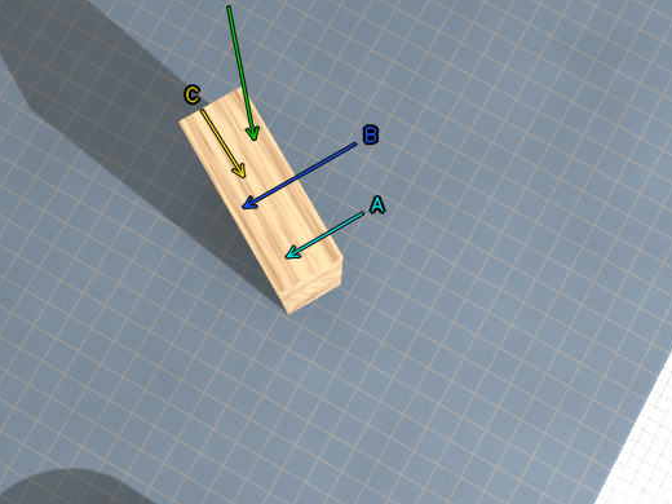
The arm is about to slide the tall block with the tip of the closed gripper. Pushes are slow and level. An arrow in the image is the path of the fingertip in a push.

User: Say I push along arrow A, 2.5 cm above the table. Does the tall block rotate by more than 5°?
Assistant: Yes.
